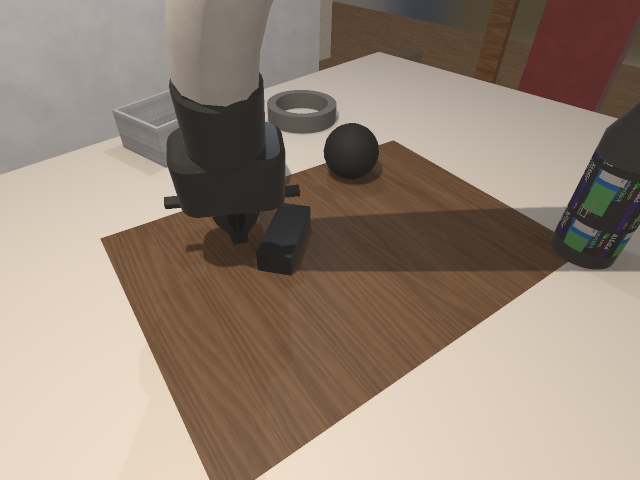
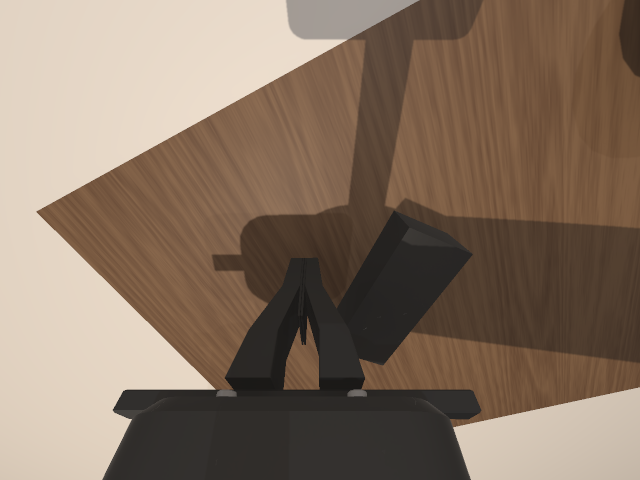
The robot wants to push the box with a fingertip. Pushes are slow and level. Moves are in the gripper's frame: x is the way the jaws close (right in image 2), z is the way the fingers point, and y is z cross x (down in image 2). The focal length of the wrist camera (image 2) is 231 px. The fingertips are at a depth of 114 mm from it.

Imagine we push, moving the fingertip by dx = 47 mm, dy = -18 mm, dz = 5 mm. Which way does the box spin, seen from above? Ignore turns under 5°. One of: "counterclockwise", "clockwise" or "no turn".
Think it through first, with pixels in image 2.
The push goes from [305, 274] to [408, 238].
In image 2, it goes mostly right.
The center of mass is at [388, 293].
The push's line passes above the center of mass.
Pushing right, above the center of mass, turns it clockwise.
Answer: clockwise
